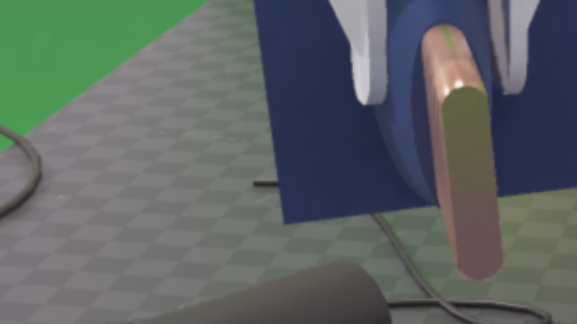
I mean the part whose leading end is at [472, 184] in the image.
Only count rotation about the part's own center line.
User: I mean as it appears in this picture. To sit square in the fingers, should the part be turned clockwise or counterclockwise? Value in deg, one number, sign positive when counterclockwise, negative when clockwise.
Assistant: -6
